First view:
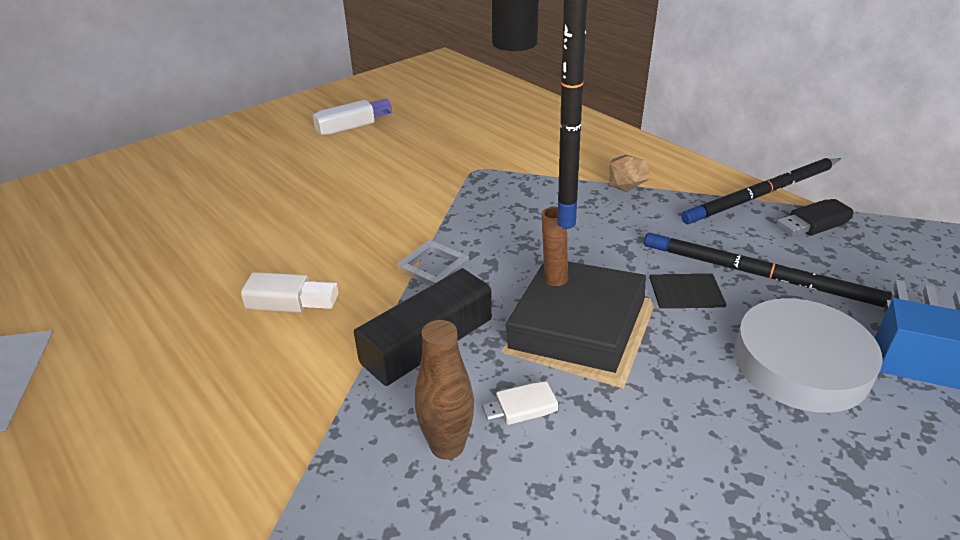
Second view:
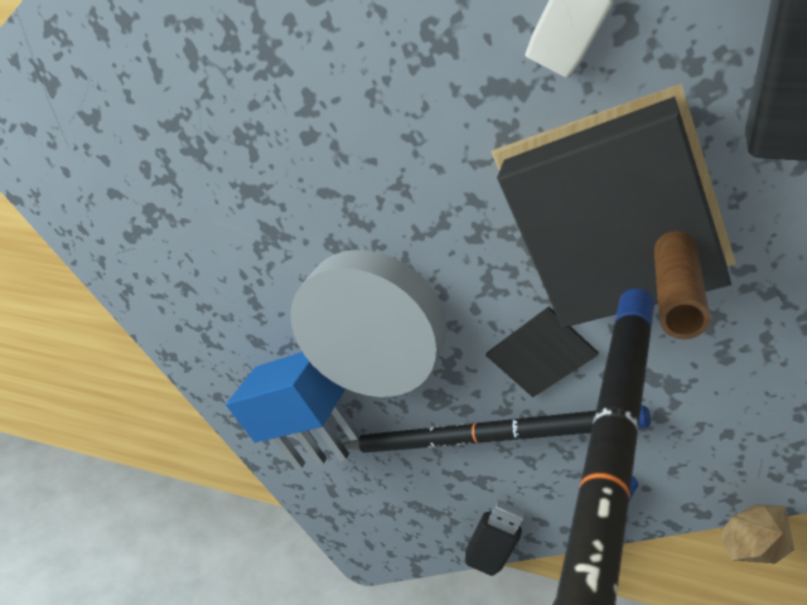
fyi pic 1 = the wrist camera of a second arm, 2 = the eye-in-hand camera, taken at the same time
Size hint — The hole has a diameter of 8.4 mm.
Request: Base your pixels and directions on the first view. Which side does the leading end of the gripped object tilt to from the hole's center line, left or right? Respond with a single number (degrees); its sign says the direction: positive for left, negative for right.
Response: +3
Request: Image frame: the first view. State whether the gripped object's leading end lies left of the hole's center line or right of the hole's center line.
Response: right
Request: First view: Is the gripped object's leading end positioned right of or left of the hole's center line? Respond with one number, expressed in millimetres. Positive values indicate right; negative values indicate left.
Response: +5.2
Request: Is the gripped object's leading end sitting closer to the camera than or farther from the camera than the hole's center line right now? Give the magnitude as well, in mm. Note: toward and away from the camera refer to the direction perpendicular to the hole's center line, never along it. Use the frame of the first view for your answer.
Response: closer, 10.7 mm
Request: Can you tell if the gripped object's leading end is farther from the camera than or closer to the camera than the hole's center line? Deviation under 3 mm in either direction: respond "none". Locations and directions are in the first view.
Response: closer
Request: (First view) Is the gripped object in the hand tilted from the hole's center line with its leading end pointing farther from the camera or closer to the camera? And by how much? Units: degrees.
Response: farther, 5°
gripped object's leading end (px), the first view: (566, 224)
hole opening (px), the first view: (554, 213)
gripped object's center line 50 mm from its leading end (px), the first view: (570, 119)
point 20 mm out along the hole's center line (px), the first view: (552, 172)
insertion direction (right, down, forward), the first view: [0.09, 0.81, 0.58]
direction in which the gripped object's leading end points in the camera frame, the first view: [0.05, 0.75, 0.66]
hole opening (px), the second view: (684, 319)
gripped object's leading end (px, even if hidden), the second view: (637, 301)
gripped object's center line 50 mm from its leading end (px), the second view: (614, 435)
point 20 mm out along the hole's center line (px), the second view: (691, 370)
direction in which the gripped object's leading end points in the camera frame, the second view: [0.34, -0.48, 0.81]
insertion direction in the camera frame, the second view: [0.25, -0.52, 0.82]
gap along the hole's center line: 0.5 mm
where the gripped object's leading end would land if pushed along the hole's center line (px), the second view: (637, 300)
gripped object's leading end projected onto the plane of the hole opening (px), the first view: (566, 225)
